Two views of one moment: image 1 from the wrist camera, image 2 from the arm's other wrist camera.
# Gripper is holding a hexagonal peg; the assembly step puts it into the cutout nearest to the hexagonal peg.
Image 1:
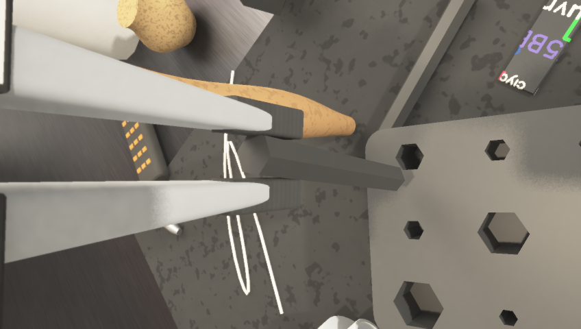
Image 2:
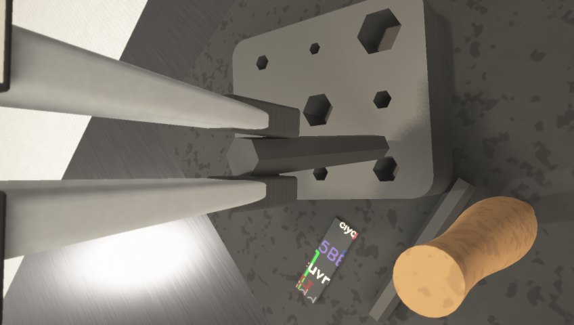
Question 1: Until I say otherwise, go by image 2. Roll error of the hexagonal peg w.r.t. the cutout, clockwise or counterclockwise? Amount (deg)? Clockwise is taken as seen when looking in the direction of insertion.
clockwise, 11.1°

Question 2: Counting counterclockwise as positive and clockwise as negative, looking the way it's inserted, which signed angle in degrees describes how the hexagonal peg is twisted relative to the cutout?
-11.1°

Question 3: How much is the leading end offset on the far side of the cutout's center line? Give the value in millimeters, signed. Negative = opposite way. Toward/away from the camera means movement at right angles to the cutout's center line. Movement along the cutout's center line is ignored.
-1

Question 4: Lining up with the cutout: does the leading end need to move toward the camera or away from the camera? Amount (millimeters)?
away, 1 mm

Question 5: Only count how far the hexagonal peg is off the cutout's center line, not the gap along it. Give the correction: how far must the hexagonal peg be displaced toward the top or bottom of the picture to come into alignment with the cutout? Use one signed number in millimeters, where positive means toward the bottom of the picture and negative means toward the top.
+10 mm

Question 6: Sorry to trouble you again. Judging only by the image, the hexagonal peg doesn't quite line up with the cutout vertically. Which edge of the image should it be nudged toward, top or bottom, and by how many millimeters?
Bottom, 10 mm

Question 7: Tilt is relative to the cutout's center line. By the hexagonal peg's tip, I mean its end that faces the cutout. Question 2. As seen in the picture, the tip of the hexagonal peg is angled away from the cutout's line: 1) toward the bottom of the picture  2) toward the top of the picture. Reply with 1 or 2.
2

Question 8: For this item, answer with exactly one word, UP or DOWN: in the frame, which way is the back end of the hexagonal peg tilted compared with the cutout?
DOWN
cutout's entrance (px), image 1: (409, 156)
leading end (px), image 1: (392, 178)
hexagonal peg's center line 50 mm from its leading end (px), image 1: (332, 167)
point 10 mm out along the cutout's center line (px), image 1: (401, 156)
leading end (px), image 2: (377, 146)
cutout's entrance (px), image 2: (385, 168)
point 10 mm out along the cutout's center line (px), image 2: (377, 168)
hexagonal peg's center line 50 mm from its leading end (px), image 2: (318, 151)
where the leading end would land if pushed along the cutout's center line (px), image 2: (389, 148)
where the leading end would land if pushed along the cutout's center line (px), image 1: (405, 178)

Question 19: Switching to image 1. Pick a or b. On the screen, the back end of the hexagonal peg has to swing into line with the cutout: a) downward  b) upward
a

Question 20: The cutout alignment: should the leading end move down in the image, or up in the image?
up

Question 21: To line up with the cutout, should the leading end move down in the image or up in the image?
up

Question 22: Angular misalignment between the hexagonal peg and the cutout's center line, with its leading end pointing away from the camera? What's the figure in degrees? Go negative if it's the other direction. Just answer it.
-0.3
